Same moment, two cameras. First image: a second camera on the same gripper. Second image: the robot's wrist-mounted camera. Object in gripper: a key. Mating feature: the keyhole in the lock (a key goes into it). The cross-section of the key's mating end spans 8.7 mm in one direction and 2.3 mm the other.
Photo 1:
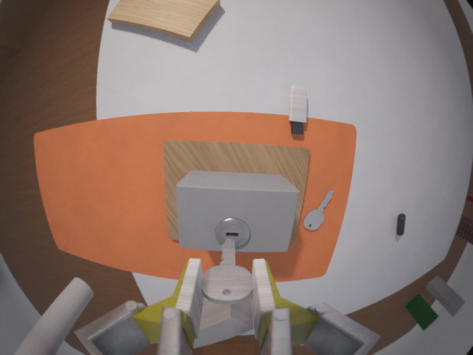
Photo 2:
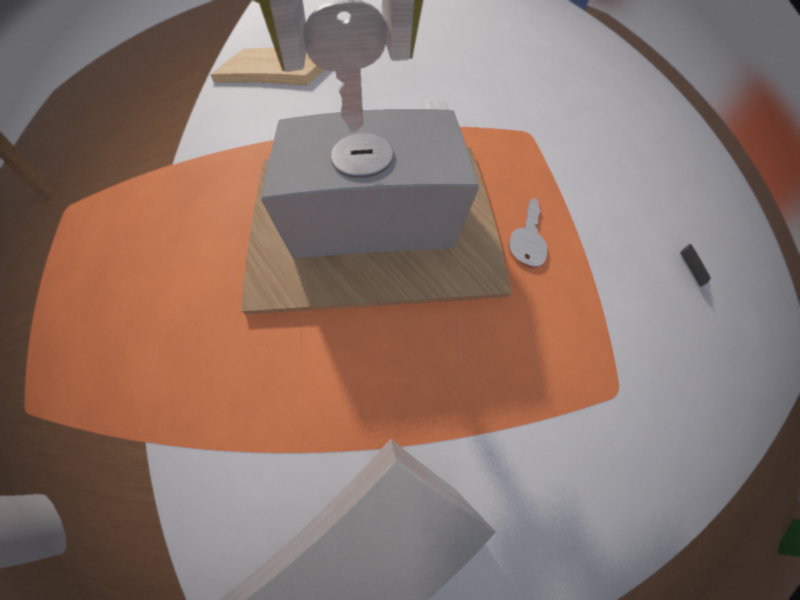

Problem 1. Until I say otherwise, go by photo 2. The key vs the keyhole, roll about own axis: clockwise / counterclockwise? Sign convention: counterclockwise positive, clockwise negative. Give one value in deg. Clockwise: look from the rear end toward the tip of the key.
3

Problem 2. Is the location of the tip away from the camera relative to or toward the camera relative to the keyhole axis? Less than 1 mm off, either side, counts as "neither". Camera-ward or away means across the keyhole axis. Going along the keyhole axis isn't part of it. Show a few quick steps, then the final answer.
Photo 2: tip at [352, 130], keyhole at [361, 152]
Photo 1: tip at [228, 239], keyhole at [232, 234]
Let g be the gap along the axis, d the offset away from photo 2's camera, and s the offset to the right in photo 2
s ≈ -2.9 mm
In photo 2 it looks 9.4 mm out along the axis: 0.73 g + 0.68 d + 0.01 s = 9.4
In photo 1 it looks 3.8 mm out along the axis: 0.52 g - 0.85 d + 0.02 s = 3.8
Solving: g = 10.9 mm, d = 2.1 mm
So: away

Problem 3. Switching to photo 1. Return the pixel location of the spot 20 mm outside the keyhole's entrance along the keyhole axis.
[232, 250]

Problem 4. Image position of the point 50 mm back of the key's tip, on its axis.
[226, 296]

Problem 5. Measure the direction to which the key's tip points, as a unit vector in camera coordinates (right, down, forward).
[0.00, -0.24, 0.97]

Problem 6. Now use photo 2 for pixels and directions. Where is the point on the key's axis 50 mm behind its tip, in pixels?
[343, 12]

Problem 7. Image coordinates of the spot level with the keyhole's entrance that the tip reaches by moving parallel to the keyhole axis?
[354, 149]

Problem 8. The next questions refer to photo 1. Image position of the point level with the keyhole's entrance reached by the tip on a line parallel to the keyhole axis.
[228, 231]
